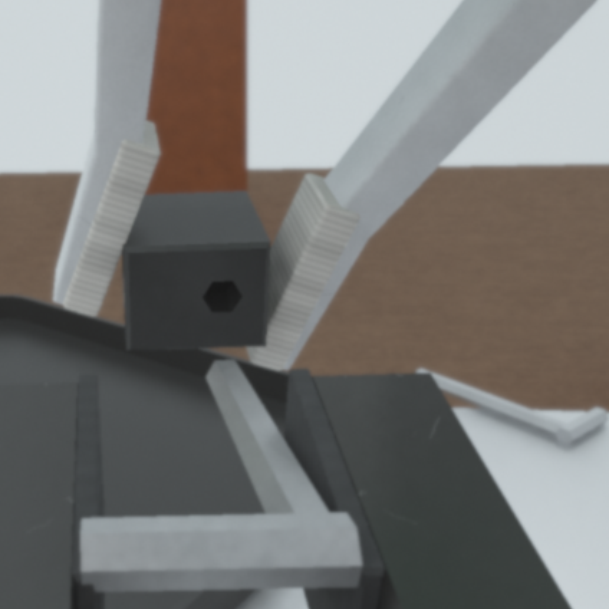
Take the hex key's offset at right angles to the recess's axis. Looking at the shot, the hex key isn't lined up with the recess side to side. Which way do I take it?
Right
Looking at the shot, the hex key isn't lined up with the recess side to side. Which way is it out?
Left
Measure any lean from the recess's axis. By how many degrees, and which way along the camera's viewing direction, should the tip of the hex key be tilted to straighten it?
17° toward the camera
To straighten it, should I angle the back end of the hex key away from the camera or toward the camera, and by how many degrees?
Away from the camera, 17 degrees
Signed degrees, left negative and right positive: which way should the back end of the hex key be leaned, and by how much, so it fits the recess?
-4°
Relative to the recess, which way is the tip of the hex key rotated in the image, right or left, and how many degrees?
Left, 4 degrees
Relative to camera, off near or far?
Far
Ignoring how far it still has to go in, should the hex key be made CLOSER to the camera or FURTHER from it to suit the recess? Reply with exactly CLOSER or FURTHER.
CLOSER
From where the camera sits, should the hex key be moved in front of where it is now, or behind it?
in front
